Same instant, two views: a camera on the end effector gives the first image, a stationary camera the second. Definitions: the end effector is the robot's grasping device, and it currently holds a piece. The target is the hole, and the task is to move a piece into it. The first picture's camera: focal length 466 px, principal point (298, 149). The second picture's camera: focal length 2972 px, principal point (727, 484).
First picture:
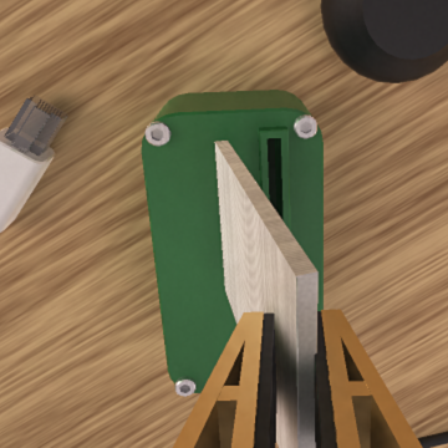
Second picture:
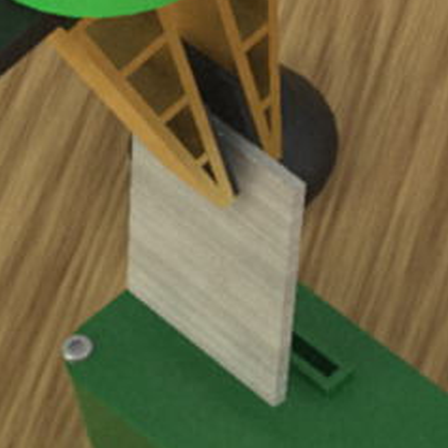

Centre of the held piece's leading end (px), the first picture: (226, 218)
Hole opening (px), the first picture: (276, 214)
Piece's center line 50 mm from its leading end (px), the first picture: (277, 333)
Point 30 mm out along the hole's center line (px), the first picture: (287, 268)
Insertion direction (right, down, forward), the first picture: [-0.13, -0.29, 0.95]
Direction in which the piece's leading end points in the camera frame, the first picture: [-0.33, -0.31, 0.89]
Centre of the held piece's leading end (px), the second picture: (205, 344)
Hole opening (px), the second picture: (259, 315)
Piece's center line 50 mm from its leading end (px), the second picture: (215, 182)
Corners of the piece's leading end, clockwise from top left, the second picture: (127, 289), (138, 282), (284, 400), (273, 407)
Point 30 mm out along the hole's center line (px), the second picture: (242, 233)
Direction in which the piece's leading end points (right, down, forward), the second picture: [-0.17, 0.64, 0.74]
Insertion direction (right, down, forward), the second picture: [-0.01, 0.54, 0.84]
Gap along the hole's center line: 3 mm
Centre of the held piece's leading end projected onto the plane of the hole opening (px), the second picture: (207, 352)
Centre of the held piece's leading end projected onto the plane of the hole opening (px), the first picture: (226, 214)
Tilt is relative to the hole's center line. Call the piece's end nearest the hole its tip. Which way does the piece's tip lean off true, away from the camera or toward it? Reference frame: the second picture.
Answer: Toward
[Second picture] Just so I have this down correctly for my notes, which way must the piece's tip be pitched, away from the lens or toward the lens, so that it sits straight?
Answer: Away
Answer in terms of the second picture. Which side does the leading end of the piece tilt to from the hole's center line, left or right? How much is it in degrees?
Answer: Left, 11°
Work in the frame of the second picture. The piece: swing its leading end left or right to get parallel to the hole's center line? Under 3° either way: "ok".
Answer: Right
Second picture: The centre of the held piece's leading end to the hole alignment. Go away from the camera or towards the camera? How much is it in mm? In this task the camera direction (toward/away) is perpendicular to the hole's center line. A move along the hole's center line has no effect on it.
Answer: Away, 7 mm
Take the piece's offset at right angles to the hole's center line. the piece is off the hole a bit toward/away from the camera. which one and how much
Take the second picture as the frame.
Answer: toward, 7 mm
